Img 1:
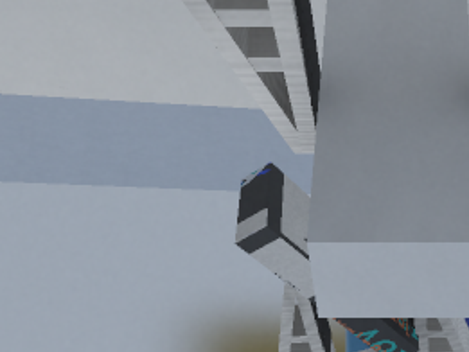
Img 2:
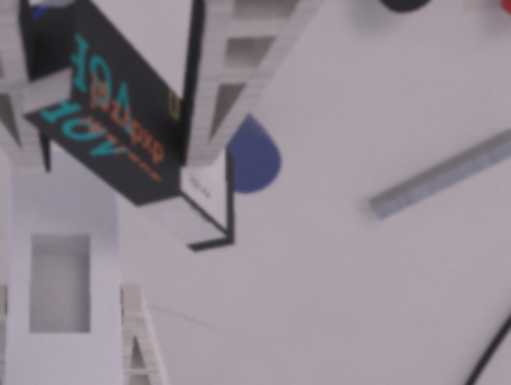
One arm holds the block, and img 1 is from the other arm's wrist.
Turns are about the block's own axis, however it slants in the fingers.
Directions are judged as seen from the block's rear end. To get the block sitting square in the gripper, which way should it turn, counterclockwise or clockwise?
Counterclockwise
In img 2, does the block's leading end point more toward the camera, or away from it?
Away
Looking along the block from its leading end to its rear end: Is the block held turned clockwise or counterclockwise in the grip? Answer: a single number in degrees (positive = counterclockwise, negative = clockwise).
+4
